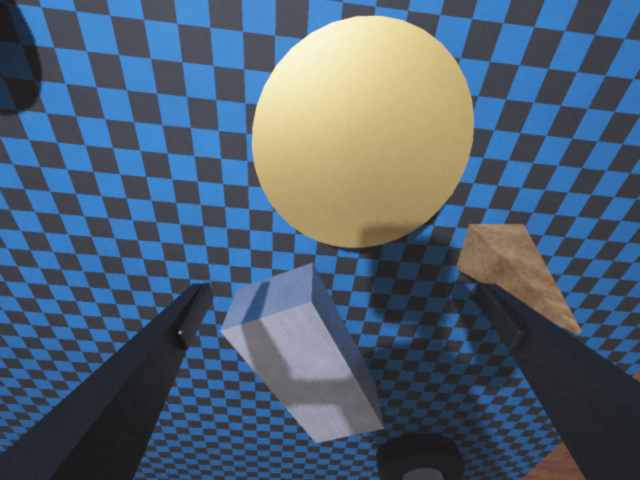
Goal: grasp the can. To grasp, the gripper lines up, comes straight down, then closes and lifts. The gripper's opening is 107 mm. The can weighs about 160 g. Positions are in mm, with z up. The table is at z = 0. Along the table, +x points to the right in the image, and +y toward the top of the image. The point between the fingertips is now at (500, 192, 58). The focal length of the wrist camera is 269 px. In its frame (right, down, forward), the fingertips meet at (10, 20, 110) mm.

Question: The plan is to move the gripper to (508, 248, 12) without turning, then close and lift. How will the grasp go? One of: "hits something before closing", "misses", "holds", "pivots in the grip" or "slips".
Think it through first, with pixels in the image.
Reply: Open fingertips: (239, 127) and (475, 127)
Their height above the table: 12 mm
Way in: clear.
The fingers overlap it by 23 mm from their tips.
Width at the pads: 83 mm
Once gripped, the pads press on it about 5° from head-on.
Weight: about 160 g
Center of mass: (356, 146), 7 mm horizontally from the middle of where it's gripped
The pads can hold that.
Answer: holds

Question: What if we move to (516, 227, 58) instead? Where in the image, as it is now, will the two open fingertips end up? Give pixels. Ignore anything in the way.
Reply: (239, 210) and (551, 210)

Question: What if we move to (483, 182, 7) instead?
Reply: (215, 246) and (397, 246)

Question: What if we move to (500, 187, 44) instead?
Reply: (224, 279) and (457, 279)

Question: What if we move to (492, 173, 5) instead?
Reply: (235, 257) and (410, 257)

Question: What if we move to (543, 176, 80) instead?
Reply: (318, 363) and (611, 362)

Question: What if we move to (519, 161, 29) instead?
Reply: (275, 299) and (467, 299)

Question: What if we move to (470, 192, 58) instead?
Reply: (139, 290) and (402, 290)
